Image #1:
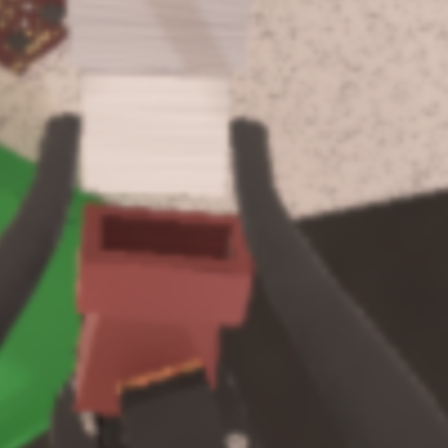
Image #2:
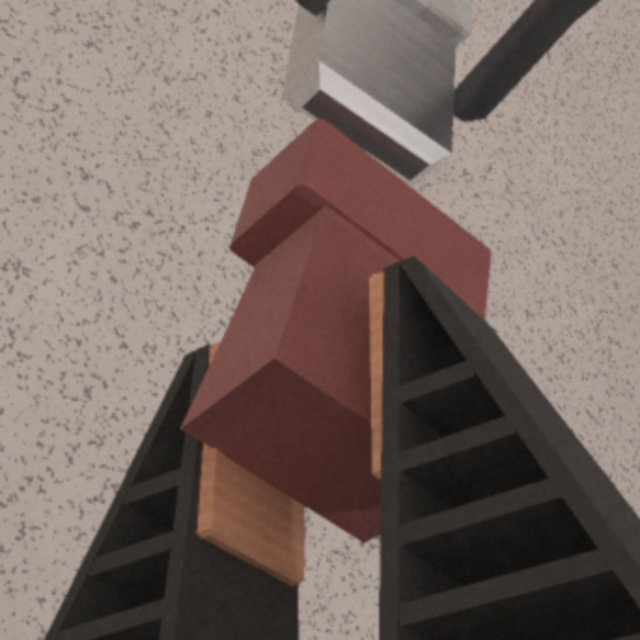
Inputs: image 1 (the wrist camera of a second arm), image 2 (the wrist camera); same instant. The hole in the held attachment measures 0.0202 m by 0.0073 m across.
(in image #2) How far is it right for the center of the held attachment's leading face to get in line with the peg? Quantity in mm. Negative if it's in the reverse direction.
-1.6
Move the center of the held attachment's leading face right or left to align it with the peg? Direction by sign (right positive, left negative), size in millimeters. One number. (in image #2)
-1.6
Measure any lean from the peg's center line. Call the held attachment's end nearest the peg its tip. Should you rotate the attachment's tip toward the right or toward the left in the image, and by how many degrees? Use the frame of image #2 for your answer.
Toward the left, 4°
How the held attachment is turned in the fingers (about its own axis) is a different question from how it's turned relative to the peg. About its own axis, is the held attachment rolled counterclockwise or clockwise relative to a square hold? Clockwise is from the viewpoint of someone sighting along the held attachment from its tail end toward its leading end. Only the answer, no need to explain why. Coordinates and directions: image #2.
Counterclockwise
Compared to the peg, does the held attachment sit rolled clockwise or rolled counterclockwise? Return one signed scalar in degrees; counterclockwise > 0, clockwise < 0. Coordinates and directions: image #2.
-1
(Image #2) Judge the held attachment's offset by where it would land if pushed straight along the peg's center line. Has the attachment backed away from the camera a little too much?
Yes
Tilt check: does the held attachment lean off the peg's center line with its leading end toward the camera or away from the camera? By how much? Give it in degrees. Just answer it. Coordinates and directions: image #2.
Away, 3°
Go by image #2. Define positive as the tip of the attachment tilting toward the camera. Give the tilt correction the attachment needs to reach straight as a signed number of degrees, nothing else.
3
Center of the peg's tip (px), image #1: (153, 184)
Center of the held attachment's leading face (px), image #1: (167, 237)
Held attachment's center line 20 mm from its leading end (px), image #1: (152, 323)
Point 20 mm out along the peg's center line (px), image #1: (151, 277)
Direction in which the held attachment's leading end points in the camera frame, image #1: [0.10, -0.78, -0.61]
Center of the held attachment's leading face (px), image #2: (372, 216)
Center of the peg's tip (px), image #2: (366, 136)
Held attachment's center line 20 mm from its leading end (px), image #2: (345, 345)
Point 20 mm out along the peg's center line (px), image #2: (353, 259)
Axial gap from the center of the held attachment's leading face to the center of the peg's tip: 11.4 mm
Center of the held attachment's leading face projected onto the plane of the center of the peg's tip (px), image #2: (378, 148)
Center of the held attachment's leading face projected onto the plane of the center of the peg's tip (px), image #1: (169, 182)
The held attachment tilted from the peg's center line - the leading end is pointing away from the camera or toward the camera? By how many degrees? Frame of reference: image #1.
0°
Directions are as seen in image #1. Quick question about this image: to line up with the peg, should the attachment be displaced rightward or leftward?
It should be displaced leftward.
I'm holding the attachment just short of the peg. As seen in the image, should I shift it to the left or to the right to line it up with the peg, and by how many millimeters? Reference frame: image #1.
To the left, 2.2 mm
